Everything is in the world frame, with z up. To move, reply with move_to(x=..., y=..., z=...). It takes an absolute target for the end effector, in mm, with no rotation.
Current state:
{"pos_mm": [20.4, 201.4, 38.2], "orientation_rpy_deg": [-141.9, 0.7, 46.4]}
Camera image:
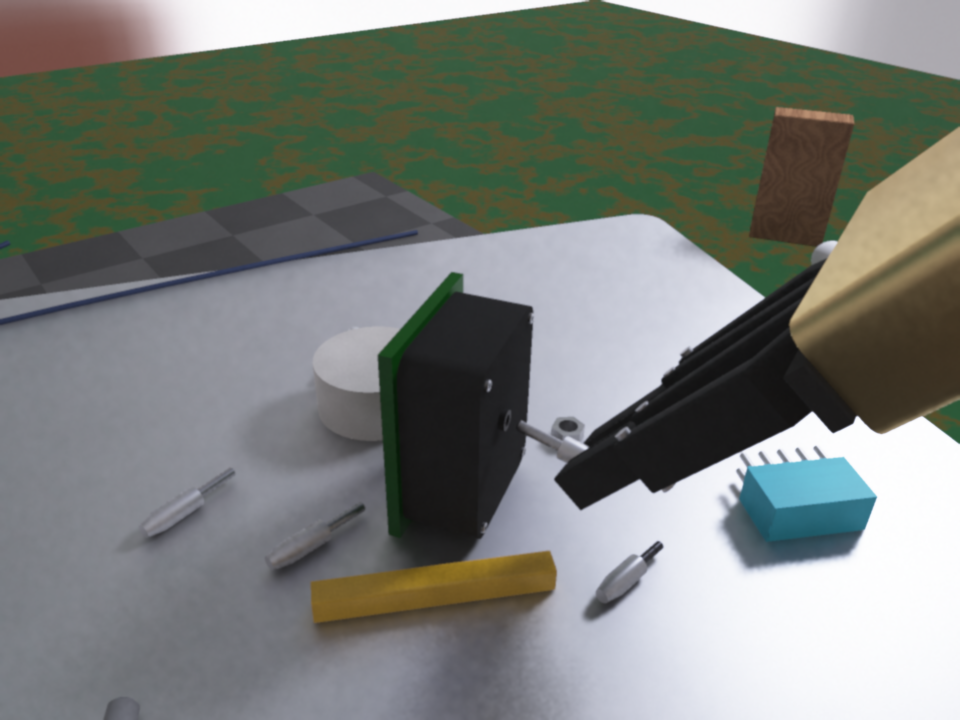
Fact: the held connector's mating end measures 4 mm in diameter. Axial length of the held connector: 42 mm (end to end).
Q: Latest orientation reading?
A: [-141.9, 0.7, 46.4]
